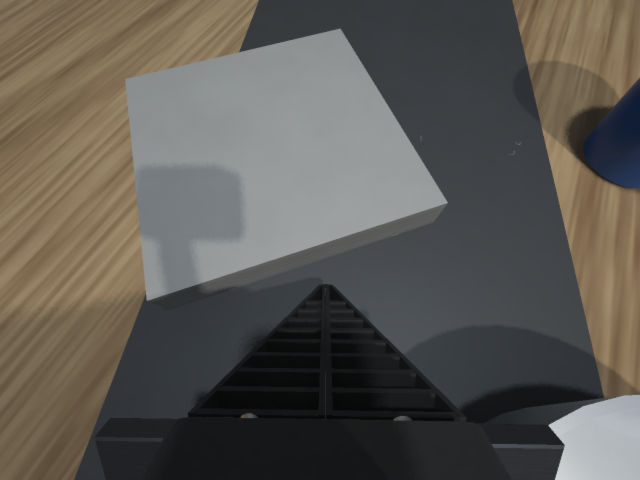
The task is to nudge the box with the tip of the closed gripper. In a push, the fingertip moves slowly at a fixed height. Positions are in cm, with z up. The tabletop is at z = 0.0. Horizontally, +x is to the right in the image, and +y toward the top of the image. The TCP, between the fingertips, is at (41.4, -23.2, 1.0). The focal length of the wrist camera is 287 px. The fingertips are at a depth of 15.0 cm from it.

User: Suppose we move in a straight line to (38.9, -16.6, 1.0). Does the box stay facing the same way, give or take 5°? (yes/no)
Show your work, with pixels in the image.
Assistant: The push goes from (325, 295) to (285, 190).
In the image, it goes mostly up.
The center of mass is at (269, 146).
The push's line passes through the center of mass.
Pushing up, through the center of mass, slides it with almost no turn.
Answer: yes

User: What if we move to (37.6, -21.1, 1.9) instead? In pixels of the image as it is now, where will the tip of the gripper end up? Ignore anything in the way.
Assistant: (253, 252)

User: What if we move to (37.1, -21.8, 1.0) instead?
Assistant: (246, 271)

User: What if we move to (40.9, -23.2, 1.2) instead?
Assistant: (315, 294)

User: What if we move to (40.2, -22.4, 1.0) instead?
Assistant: (304, 280)

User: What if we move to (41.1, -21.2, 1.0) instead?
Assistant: (321, 259)
